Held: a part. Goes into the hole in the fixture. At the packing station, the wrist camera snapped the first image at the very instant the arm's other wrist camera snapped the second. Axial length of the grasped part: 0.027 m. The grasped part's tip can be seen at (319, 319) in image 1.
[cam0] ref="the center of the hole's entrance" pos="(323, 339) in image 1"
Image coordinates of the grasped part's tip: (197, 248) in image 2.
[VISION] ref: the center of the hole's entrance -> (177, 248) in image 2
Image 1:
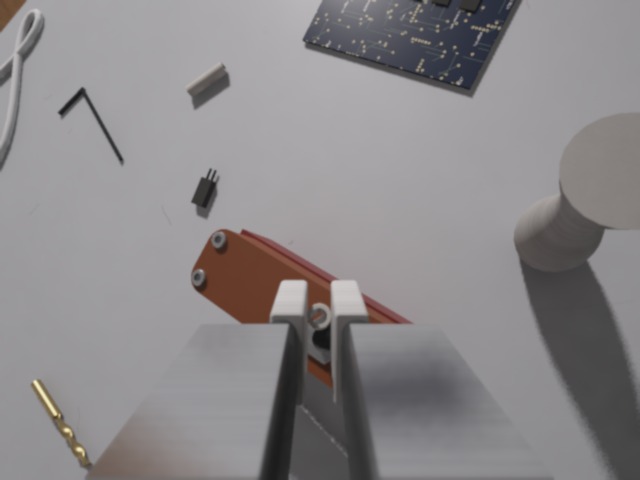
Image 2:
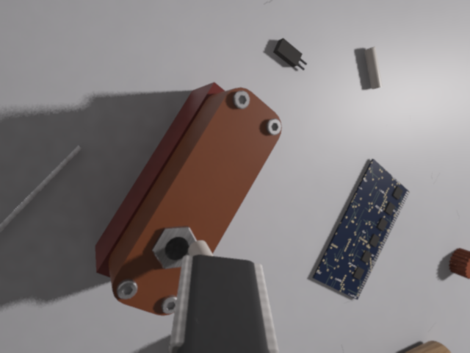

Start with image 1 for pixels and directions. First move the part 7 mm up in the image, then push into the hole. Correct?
Not yet. That move goes the wrong way. Swing the part's back end 20.0° away from the camera, pivoting on its tip. Shift the part 7 mm down in the image. Then guide it straight in.
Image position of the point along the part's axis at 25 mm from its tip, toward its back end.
(319, 316)
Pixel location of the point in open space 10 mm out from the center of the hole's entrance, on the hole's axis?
(313, 340)
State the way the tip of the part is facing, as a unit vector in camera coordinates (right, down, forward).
[0.00, 0.23, 0.97]
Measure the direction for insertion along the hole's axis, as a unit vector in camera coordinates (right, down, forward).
[0.34, 0.17, 0.93]
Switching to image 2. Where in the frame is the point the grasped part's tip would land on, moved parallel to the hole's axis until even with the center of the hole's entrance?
(194, 245)
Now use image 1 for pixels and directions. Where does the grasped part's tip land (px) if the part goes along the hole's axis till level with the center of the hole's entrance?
(322, 319)
